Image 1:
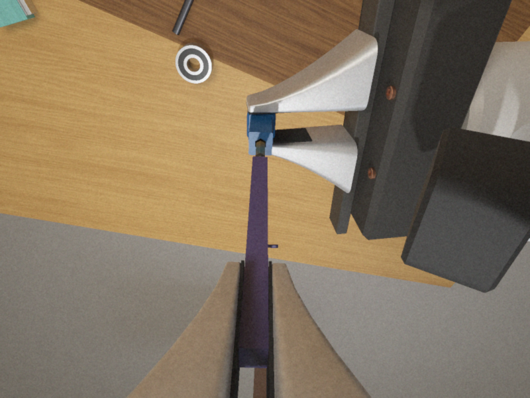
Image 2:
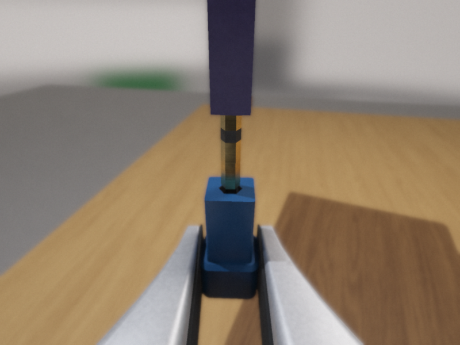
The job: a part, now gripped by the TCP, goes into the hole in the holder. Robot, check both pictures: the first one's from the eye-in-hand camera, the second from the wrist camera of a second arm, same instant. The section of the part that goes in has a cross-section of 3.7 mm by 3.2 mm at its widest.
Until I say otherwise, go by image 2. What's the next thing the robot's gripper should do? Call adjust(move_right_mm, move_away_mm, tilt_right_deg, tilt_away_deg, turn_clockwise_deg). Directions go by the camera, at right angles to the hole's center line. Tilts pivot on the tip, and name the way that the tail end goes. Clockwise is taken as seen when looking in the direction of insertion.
adjust(0.0, 0.0, 0, 0, 0)
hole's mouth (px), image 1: (260, 144)
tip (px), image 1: (260, 145)
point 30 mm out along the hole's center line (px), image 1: (259, 190)
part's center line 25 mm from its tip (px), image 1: (259, 182)
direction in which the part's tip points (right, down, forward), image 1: [0.00, -0.59, 0.80]
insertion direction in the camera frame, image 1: [0.00, -0.60, 0.80]
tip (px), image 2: (230, 184)
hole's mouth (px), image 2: (230, 188)
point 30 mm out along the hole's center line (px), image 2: (231, 10)
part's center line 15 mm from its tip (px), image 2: (231, 108)
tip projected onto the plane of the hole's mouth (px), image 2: (230, 188)
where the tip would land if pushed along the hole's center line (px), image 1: (260, 144)
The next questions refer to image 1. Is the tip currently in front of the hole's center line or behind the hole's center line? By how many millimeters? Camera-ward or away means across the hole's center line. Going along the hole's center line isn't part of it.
0.0 mm
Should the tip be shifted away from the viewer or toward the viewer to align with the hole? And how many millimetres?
0.0 mm
